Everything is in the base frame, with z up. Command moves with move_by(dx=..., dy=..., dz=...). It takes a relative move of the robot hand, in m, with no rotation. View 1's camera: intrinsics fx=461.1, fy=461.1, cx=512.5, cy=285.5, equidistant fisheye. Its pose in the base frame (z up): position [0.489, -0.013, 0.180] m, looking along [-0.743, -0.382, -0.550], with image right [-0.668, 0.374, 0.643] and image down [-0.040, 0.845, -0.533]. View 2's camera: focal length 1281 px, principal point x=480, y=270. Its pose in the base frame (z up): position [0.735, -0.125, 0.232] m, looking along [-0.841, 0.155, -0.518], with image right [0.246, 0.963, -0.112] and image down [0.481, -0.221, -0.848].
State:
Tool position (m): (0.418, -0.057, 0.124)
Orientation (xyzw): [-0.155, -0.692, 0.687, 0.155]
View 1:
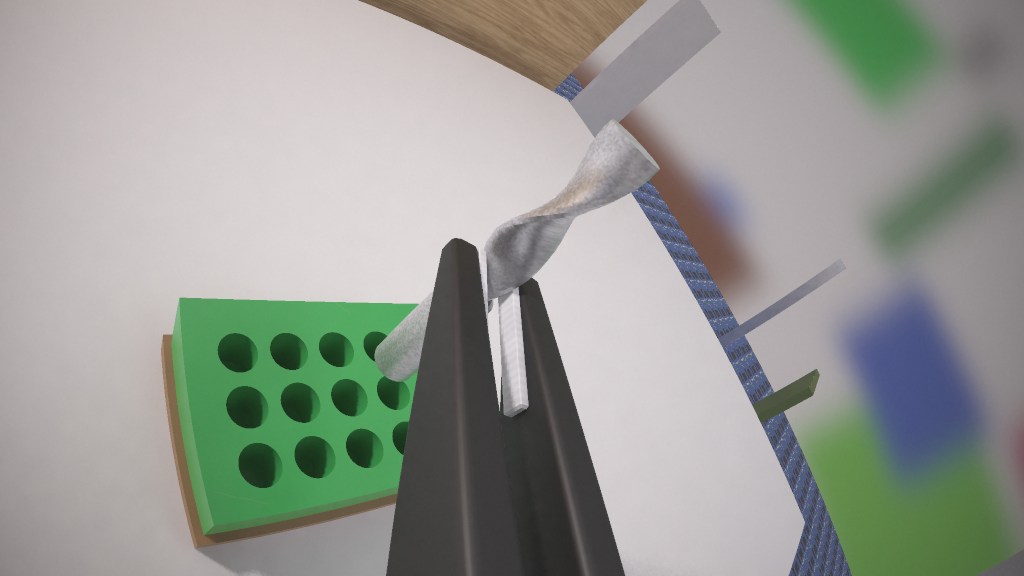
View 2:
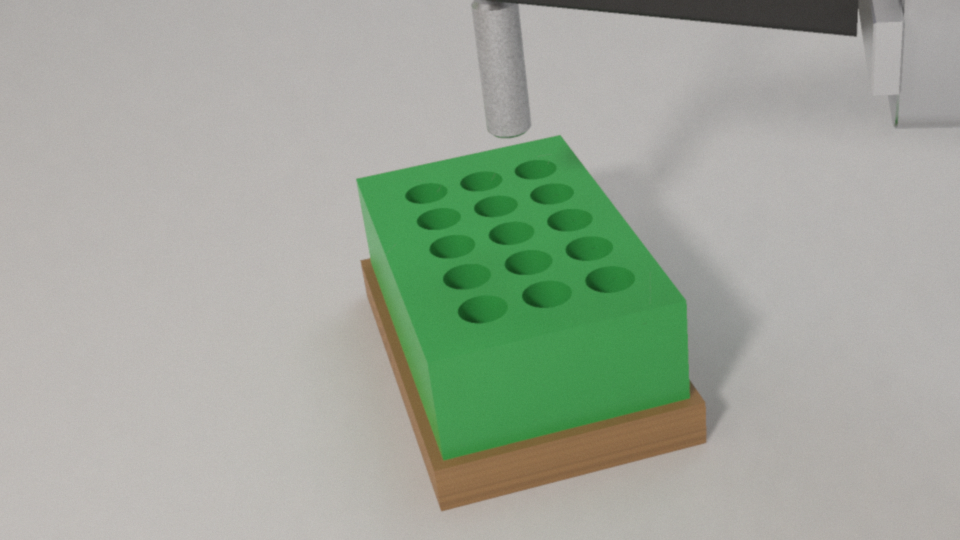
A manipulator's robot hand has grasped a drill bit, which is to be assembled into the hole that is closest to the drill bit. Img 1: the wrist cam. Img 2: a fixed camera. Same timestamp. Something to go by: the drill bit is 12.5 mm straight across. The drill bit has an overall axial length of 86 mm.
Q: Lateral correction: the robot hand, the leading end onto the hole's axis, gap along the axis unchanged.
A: move_by(dx=-0.002, dy=-0.002, dz=0.000)
